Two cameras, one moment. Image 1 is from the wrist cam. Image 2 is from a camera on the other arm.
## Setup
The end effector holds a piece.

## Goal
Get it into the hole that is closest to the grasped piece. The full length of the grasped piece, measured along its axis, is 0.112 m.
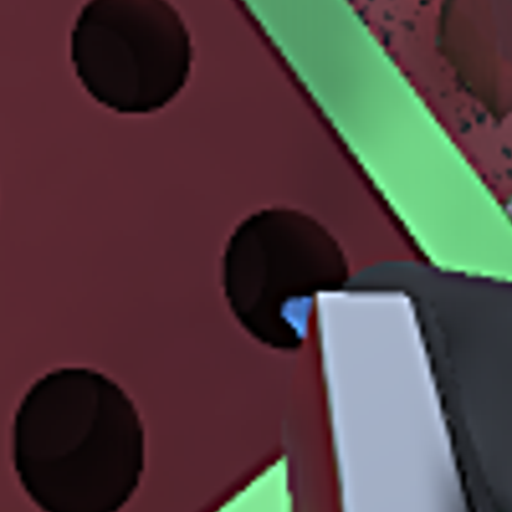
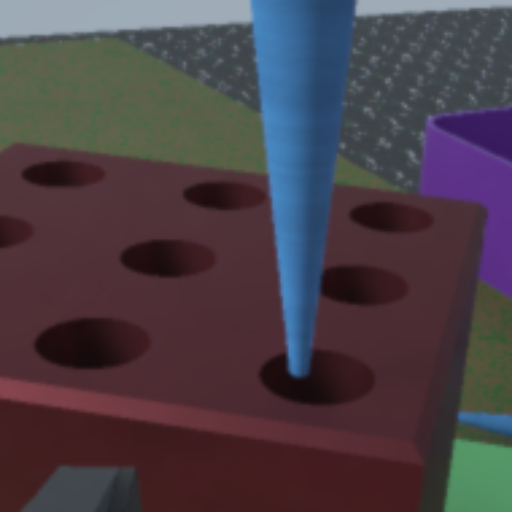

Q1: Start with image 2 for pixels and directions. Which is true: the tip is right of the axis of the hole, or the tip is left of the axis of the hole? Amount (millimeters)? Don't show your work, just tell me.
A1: left, 2 mm
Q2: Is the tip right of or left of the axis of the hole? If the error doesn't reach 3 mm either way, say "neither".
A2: neither
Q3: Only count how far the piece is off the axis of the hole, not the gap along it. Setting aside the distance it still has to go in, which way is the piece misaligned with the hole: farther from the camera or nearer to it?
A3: Nearer
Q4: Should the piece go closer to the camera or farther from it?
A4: Farther
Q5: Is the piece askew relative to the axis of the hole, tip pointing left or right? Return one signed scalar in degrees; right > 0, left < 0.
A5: 1
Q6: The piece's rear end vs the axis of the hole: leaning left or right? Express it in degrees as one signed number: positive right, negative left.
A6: -1
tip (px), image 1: (293, 311)
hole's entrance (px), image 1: (286, 278)
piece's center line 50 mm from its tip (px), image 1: (419, 361)
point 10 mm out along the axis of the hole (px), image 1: (307, 282)
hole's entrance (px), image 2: (317, 376)
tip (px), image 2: (299, 371)
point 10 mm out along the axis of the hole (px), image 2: (321, 305)
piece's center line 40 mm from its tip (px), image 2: (303, 34)
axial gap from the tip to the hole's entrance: 2 mm
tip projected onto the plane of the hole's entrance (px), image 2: (299, 384)
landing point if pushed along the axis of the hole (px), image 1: (289, 310)
